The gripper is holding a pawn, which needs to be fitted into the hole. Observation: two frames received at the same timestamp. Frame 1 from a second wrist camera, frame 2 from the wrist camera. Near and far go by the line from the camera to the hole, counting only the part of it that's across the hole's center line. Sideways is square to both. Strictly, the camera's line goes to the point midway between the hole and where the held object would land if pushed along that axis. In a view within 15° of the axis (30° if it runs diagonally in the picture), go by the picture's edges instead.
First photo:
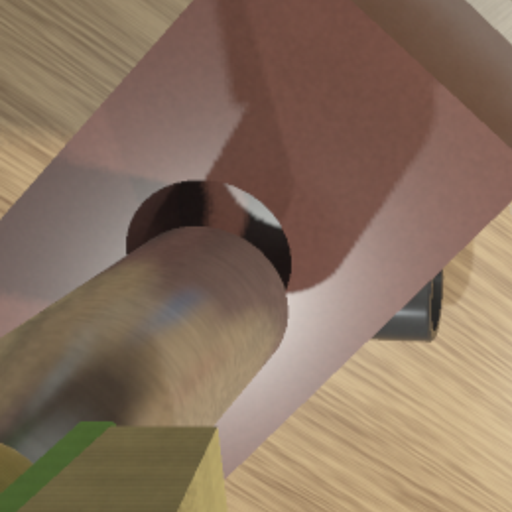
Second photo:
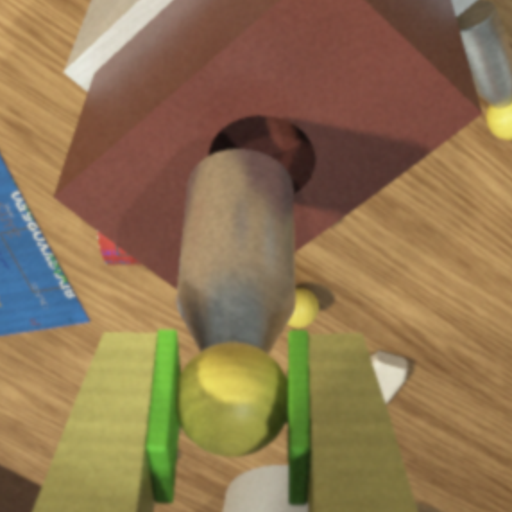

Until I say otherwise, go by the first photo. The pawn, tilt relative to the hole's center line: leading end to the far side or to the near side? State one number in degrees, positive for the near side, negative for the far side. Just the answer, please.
-2

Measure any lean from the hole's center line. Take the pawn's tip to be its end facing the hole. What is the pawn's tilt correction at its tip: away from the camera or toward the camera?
The tip needs 2° toward the camera.

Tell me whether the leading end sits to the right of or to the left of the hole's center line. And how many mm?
right, 3 mm

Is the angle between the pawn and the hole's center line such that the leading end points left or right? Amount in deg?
right, 4 deg

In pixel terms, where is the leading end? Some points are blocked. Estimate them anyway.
(207, 303)

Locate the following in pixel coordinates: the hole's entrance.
(209, 256)

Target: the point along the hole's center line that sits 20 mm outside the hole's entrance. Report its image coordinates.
(122, 347)

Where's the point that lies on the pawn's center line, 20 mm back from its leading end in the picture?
(100, 398)

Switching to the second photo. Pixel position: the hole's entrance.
(261, 160)

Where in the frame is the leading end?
(240, 187)

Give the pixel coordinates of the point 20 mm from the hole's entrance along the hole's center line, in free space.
(256, 241)

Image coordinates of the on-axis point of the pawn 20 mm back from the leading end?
(236, 283)

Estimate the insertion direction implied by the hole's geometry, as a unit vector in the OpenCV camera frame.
[0.08, -0.46, 0.88]

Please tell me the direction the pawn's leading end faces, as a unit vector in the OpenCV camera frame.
[0.05, -0.52, 0.85]

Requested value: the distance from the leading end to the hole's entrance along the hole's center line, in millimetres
9 mm

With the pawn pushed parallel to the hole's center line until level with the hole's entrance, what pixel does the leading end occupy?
(243, 153)

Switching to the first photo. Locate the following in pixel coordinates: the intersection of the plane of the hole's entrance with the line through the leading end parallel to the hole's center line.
(239, 266)

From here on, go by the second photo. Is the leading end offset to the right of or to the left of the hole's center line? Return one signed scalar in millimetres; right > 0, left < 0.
-3

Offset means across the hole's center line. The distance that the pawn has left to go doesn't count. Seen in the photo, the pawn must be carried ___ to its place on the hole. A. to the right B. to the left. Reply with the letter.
A
